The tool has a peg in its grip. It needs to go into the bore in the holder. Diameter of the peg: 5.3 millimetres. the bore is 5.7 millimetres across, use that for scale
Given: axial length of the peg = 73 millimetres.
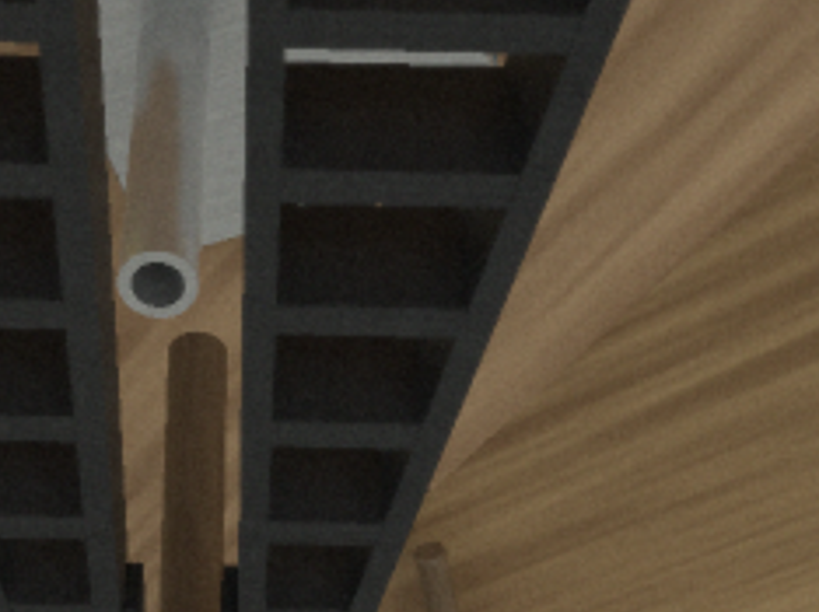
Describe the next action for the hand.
Swing the peg's tail end 5° to the near side, pivoting on its tip. Move the peg 4.2 mm left and 11.8 mm to the far side. Then push it straight in.
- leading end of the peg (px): (197,348)
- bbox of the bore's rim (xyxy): [130, 262, 185, 307]
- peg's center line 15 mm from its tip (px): (194,481)
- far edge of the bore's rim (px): (156,307)
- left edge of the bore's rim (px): (130,282)
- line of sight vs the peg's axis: 47°
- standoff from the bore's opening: 22.2 mm
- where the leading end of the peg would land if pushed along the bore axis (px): (205,188)
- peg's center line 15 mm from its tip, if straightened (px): (191,470)
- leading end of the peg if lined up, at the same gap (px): (147,441)
